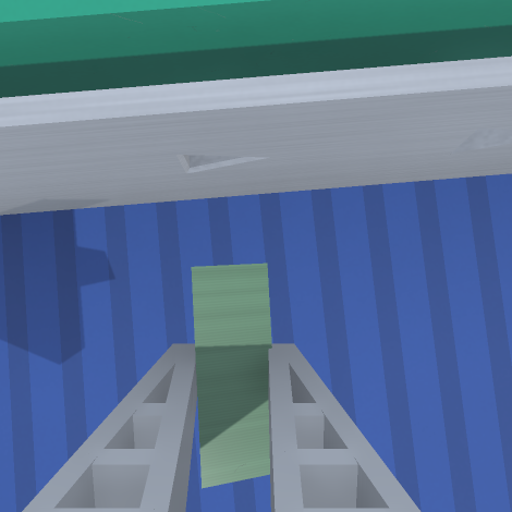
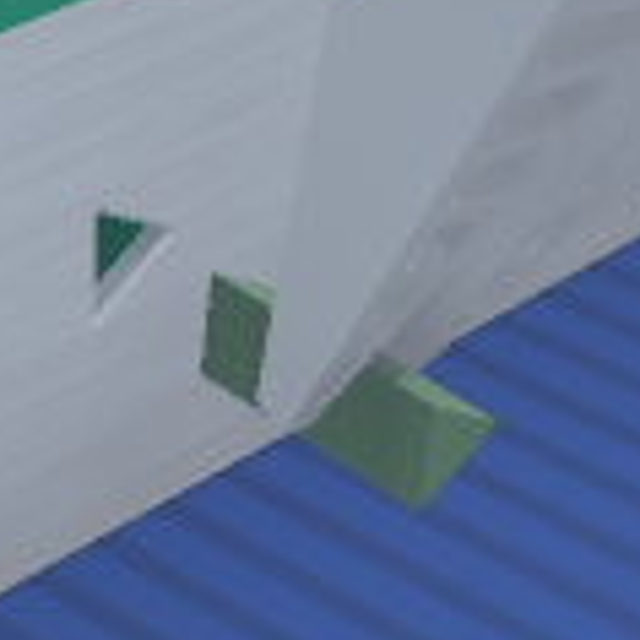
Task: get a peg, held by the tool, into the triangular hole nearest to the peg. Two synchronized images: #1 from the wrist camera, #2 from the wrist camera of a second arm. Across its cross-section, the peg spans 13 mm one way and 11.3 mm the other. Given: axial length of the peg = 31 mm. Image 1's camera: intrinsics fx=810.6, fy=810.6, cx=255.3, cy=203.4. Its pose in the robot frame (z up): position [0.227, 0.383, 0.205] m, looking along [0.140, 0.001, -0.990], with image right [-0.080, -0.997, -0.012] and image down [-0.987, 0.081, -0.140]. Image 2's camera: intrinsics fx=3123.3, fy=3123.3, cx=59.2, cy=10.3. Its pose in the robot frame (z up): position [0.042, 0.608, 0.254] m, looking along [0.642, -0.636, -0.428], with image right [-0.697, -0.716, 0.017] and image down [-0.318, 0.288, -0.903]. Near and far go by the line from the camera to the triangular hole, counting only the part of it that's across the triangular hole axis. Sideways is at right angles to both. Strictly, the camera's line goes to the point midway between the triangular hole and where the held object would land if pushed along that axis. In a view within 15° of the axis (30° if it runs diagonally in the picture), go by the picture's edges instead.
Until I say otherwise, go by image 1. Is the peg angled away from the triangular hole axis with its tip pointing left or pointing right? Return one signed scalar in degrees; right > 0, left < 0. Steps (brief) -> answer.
Tip at (218, 265)
30 mm back along its center line: (228, 465)
If it were straight, that would be at (233, 467)
The difference has a component of 4.7 px left
At about 6.71 px/mm, that's 4.7 / 6.71 = 0.7 mm
Its rear end leans asin(0.7 / 30) = 1° that way, so its tip points right
=> 1
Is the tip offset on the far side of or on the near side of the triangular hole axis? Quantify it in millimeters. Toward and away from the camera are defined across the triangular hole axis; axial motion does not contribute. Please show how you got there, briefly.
Image 1: tip at (218, 265), triangular hole at (210, 162)
Image 2: tip at (230, 312), triangular hole at (124, 256)
Let g be the gap along the axis, d the offset away from image 1's camera, and s the offset to the right in image 1
s ≈ 0.0 mm
In image 1 it looks 15.9 mm out along the axis: 0.98 g + 0.19 d = 15.9
In image 2 it looks 0.1 mm across the axis (down is positive): 0.81 d - 0.58 s = 0.1
Solving: g = 16.2 mm, d = 0.1 mm
=> 0.1 mm to the far side
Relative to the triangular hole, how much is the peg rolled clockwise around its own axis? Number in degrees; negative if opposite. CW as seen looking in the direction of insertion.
1
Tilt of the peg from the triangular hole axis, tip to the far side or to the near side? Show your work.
Tip at (218, 265)
30 mm back along its center line: (228, 465)
If it were straight, that would be at (233, 467)
The difference has a component of 2.0 px to the far side
At about 1.18 px/mm, that's 2.0 / 1.18 = 1.7 mm
Its rear end leans asin(1.7 / 30) = 3° that way, so its tip points to the near side
=> Near side
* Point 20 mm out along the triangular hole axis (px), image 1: (220, 290)
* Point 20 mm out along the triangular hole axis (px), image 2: (256, 324)
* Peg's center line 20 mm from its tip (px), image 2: (367, 395)
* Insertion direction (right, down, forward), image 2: [-0.70, -0.32, 0.64]
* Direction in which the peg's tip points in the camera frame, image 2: [-0.68, -0.37, 0.63]
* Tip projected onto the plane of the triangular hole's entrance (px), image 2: (124, 256)
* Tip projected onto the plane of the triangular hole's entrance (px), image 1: (210, 162)
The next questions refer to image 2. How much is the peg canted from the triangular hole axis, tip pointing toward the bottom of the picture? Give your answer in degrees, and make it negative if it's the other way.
-3
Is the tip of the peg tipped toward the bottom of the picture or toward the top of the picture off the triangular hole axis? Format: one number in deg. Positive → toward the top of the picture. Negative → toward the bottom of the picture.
3
